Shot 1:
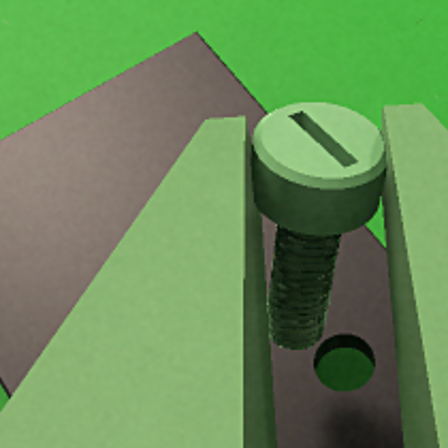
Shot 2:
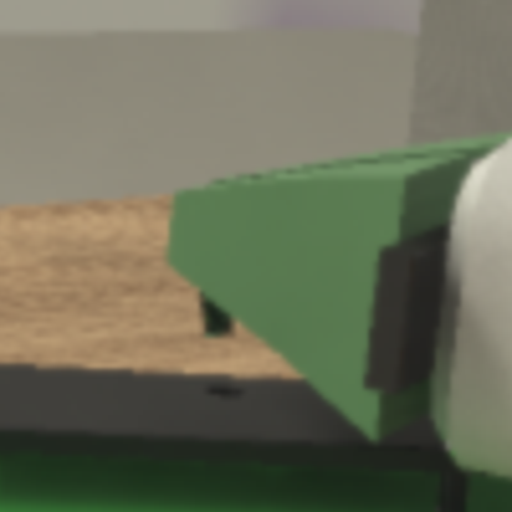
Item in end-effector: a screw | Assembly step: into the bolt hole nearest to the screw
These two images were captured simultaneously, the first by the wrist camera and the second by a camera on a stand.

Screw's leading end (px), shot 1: (294, 328)
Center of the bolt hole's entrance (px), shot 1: (344, 362)
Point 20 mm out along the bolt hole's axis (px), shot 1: (340, 284)
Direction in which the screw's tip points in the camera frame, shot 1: [-0.15, 0.73, 0.67]
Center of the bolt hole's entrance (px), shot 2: (224, 391)
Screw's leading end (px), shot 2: (219, 335)
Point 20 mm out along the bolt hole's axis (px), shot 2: (235, 278)
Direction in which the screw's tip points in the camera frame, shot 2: [0.13, 0.98, -0.16]
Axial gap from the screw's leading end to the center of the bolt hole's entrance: 10.7 mm
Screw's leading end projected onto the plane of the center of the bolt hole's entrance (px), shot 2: (213, 396)
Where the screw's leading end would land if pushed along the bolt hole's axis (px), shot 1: (300, 366)
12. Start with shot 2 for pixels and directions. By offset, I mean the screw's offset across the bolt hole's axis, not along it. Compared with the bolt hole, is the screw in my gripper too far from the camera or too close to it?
It's too close to the camera.
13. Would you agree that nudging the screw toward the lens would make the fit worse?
Yes
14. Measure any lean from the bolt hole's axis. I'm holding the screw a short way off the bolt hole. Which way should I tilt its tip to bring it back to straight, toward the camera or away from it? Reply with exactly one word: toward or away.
away
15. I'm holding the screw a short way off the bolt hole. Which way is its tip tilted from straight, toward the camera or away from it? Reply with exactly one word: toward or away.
toward
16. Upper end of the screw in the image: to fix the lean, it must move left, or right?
right
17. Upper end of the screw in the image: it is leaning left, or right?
left
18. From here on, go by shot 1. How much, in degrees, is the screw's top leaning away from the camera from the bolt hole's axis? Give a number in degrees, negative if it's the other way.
18
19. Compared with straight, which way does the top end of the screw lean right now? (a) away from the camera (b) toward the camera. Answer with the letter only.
a
